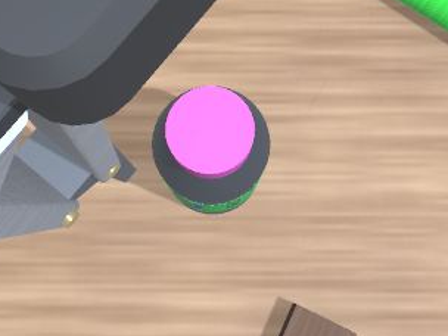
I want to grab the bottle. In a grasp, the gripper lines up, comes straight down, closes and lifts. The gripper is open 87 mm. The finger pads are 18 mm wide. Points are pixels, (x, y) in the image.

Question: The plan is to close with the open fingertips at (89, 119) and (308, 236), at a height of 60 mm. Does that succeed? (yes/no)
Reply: yes
